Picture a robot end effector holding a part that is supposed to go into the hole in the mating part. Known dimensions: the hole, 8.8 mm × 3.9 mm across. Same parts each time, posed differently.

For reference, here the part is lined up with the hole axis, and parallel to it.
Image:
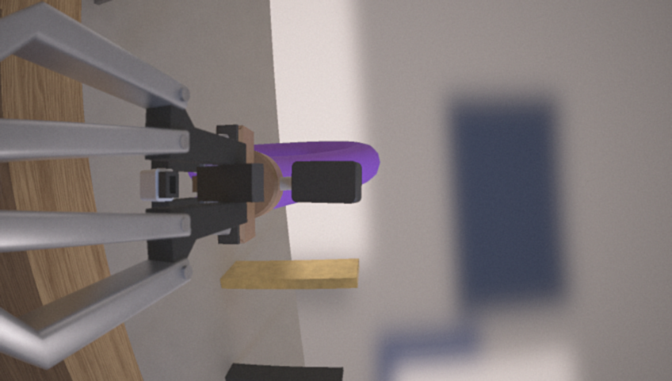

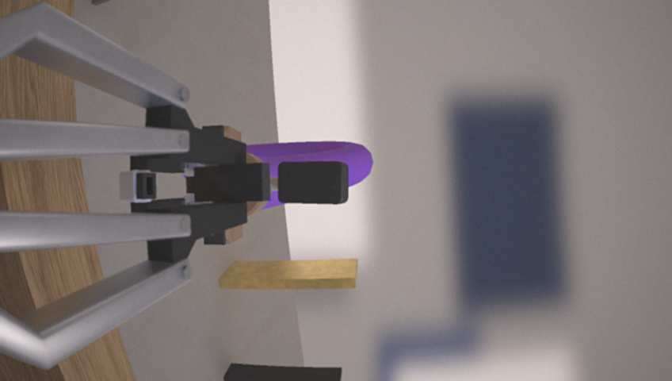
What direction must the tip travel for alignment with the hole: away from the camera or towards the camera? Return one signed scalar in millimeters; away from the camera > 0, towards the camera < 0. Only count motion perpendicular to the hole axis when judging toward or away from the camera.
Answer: -3
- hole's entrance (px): (149, 185)
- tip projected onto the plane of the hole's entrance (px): (154, 185)
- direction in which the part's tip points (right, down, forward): [-0.95, 0.02, 0.30]

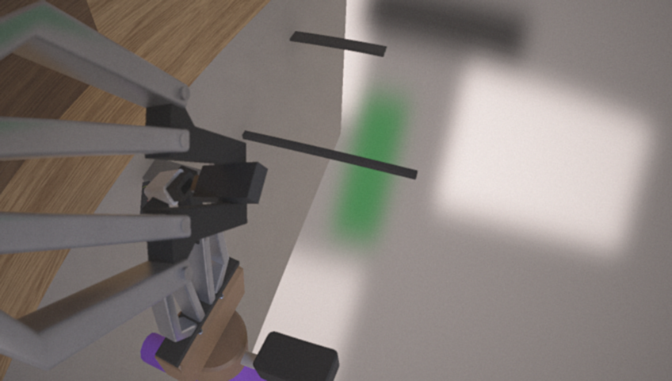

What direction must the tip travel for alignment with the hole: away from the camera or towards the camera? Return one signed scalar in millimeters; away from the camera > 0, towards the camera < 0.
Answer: 0
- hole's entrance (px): (187, 185)
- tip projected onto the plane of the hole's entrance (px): (186, 185)
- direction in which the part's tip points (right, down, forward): [-0.86, 0.00, 0.51]

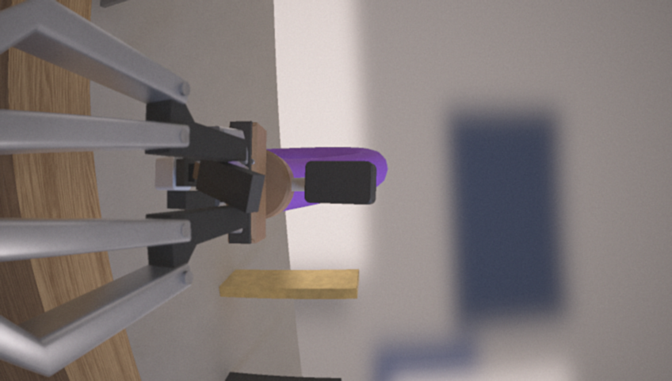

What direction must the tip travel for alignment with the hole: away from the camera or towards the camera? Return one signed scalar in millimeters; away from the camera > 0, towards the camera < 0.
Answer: 1
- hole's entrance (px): (191, 172)
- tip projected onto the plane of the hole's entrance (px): (190, 169)
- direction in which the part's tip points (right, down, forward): [-0.81, -0.27, 0.51]

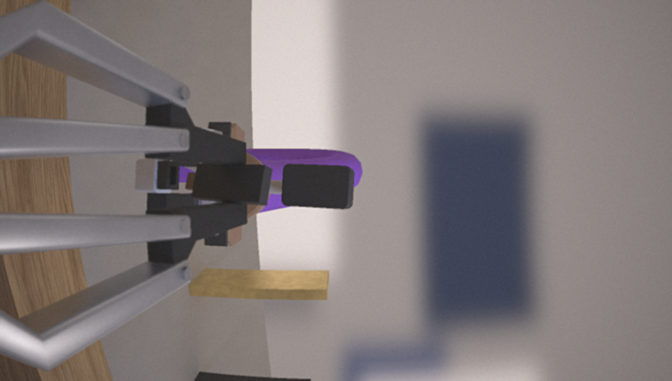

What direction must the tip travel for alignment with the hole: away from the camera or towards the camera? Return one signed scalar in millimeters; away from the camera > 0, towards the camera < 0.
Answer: -2
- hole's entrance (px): (173, 175)
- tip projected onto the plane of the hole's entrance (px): (176, 181)
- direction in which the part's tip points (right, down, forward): [-0.95, -0.05, 0.31]

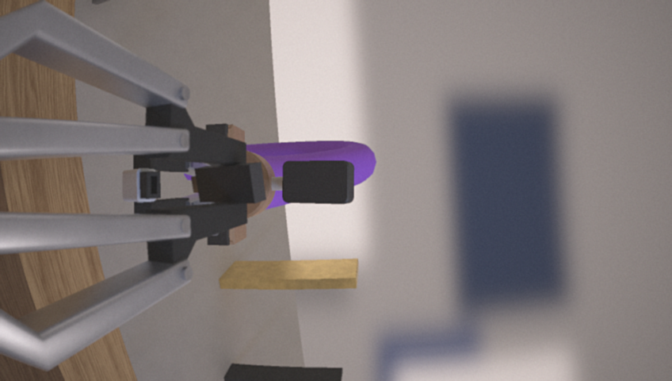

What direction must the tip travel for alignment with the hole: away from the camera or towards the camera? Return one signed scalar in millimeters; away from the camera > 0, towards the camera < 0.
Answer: -9
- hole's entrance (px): (154, 185)
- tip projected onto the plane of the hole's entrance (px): (169, 184)
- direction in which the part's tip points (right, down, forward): [-0.86, 0.00, 0.51]

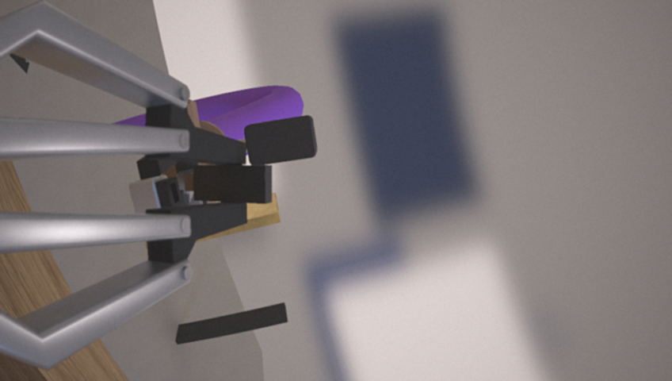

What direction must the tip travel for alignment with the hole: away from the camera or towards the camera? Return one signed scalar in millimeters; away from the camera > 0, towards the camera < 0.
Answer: -1
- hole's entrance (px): (175, 192)
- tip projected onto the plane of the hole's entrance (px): (175, 183)
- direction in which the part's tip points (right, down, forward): [-0.97, -0.03, 0.22]

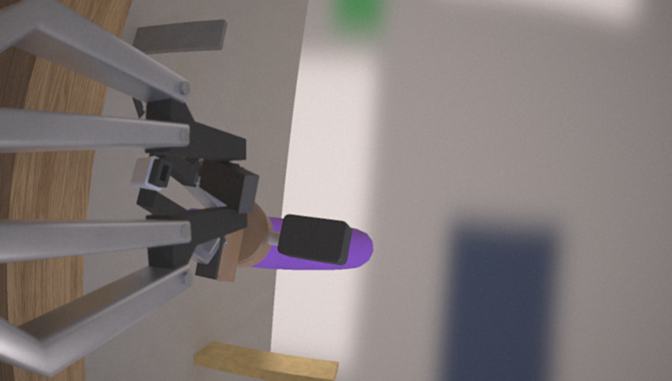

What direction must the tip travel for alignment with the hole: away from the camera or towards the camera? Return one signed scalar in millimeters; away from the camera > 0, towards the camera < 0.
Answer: -4
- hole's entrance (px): (164, 172)
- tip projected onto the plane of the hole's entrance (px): (170, 169)
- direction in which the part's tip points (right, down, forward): [-0.72, -0.30, 0.63]
